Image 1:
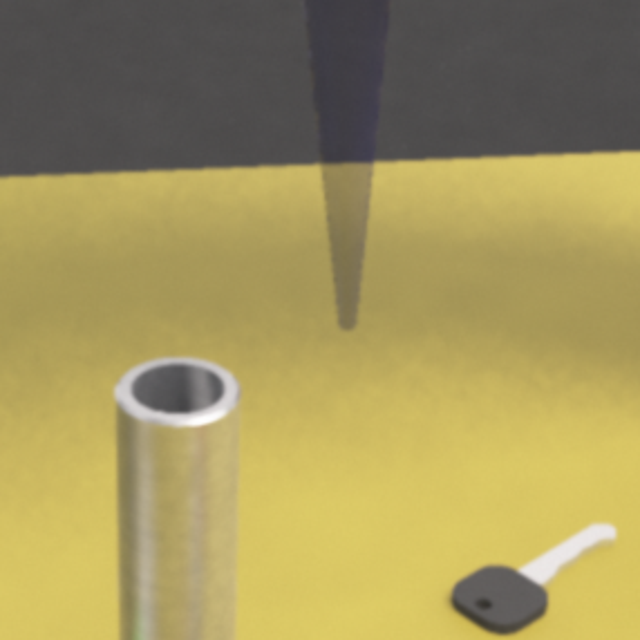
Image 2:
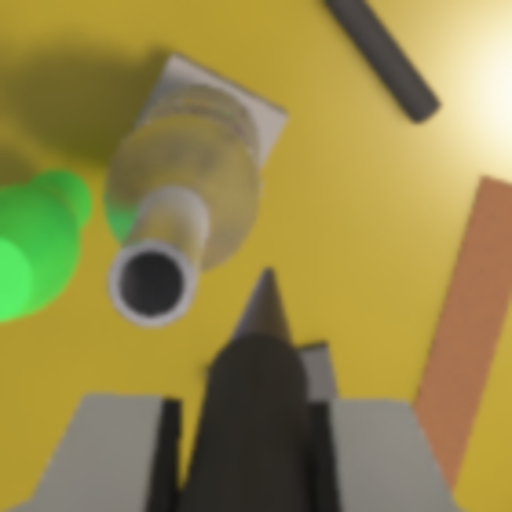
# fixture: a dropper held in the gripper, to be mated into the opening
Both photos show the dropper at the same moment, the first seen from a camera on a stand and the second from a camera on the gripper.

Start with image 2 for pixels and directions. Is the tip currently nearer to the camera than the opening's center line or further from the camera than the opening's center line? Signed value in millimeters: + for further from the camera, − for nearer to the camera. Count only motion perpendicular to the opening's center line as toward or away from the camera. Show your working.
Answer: Image 2: tip at (268, 272), opening at (151, 284)
Image 1: tip at (347, 326), opening at (178, 388)
Let g be the gap along the axis, d the offset away from image 2's camera, and s the offset to the right in image 2
s ≈ 18.6 mm
In image 2 it looks -7.4 mm out along the axis: 0.29 g + 0.94 d - 0.17 s = -7.4
In image 1 it looks 7.2 mm out along the axis: 0.85 g - 0.51 d - 0.16 s = 7.2
Solving: g = 7.8 mm, d = -6.9 mm
Answer: -6.9

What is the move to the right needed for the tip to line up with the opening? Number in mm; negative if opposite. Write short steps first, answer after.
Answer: Tip at (268, 272), opening at (151, 284)
Gap along the axis ≈ 7.9 mm
Pushed straight in, it lands at (267, 259)
Its miss has a component of 111.4 px to the right
Scale that way ≈ 6.01 px/mm
Offset = 111.4 / 6.01 = 18.5 mm
Answer: -18.5

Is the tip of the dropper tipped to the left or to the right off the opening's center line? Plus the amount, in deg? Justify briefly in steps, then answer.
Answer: Tip at (268, 272)
50 mm back along its center line: (256, 396)
If it were straight, that would be at (274, 394)
The difference has a component of 17.5 px to the left
At about 8.93 px/mm, that's 17.5 / 8.93 = 2.0 mm
Its back end leans asin(2.0 / 50) = 2° that way, so its tip points to the right
Answer: right, 2°

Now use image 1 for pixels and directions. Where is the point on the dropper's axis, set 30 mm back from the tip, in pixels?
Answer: (346, 91)

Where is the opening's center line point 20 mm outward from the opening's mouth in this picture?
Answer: (178, 238)

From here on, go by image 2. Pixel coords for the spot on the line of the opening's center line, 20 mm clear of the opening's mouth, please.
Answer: (138, 322)

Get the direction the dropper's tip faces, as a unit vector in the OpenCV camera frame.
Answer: [0.04, -0.02, 1.00]

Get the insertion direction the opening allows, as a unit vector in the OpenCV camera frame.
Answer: [0.00, -0.02, 1.00]

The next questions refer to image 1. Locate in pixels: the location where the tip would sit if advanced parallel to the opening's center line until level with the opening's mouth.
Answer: (344, 383)

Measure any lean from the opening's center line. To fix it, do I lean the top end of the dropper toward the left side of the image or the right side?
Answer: Right side

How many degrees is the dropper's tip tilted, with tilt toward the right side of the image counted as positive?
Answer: 2°
